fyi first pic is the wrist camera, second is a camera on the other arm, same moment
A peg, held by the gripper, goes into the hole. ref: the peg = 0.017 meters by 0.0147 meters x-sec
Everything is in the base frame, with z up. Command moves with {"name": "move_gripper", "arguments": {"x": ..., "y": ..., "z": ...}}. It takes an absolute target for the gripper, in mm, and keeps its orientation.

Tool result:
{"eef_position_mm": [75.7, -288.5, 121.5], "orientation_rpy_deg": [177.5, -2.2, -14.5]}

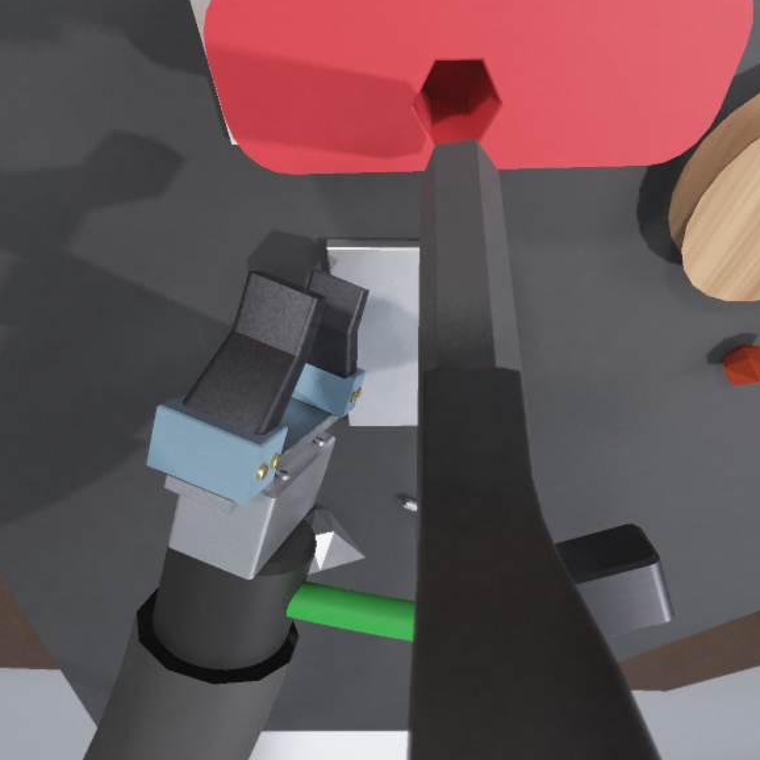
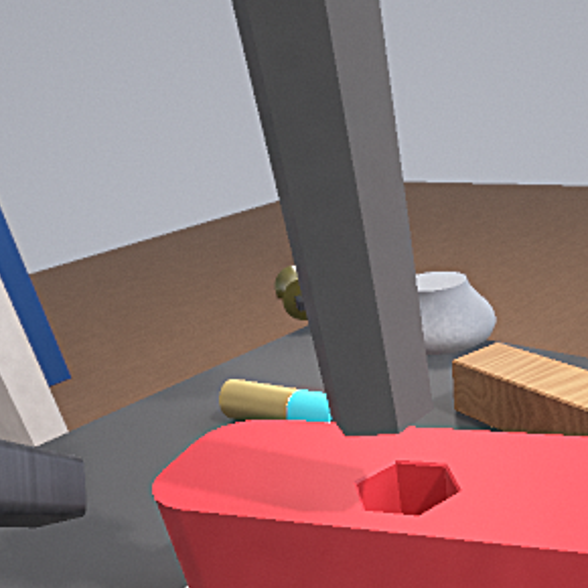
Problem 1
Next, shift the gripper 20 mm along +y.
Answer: {"name": "move_gripper", "arguments": {"x": 75.7, "y": -268.5, "z": 121.5}}
